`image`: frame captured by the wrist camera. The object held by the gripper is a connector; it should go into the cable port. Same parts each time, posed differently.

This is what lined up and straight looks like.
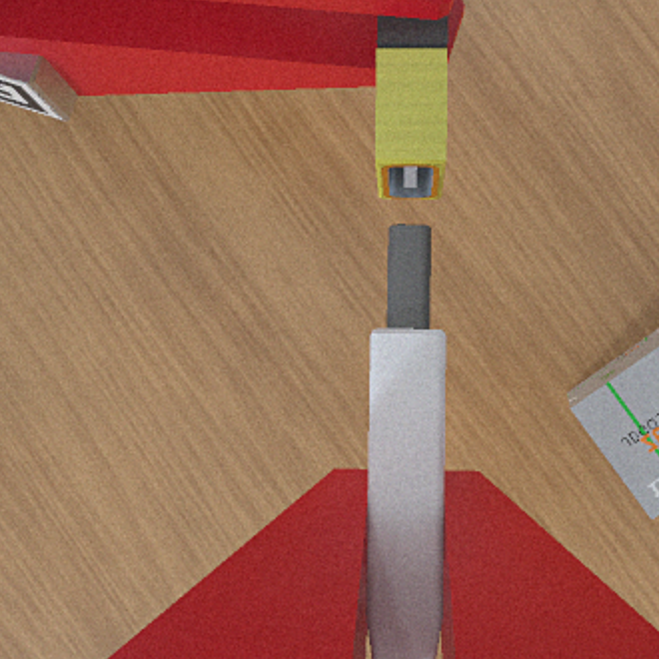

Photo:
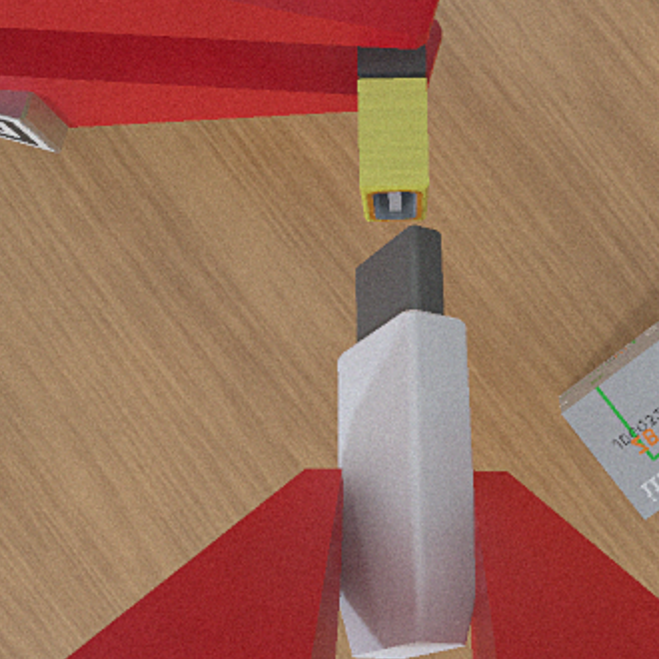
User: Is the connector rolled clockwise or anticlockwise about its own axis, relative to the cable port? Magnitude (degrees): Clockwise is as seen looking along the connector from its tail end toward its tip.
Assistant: clockwise, 32°

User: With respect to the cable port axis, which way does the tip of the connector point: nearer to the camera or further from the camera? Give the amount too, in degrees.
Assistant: further, 16°

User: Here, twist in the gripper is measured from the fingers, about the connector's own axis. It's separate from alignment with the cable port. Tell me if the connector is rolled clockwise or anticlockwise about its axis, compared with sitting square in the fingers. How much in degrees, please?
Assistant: clockwise, 31°

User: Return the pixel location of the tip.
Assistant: (397, 250)

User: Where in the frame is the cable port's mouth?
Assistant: (395, 206)
